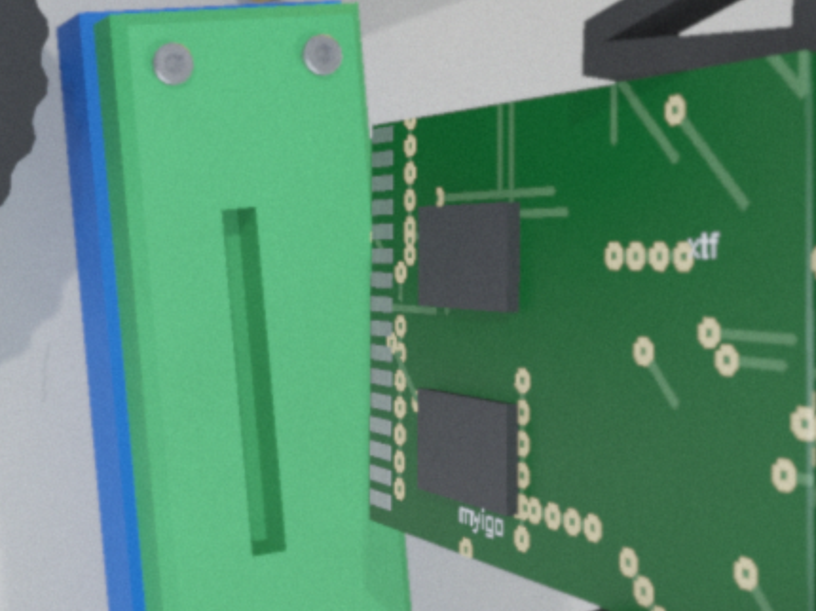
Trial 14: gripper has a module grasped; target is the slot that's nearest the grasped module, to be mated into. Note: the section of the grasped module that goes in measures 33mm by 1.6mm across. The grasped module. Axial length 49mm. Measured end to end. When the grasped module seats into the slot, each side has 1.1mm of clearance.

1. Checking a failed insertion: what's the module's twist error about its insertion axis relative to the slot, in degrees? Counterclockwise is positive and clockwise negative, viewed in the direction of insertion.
-6°
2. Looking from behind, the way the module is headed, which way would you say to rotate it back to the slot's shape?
Counterclockwise.
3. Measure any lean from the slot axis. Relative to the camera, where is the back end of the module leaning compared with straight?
Away from the camera
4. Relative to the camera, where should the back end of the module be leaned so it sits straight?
Toward the camera
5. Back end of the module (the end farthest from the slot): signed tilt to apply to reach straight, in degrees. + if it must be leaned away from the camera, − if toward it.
-3°
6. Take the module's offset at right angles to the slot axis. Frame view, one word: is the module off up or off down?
up
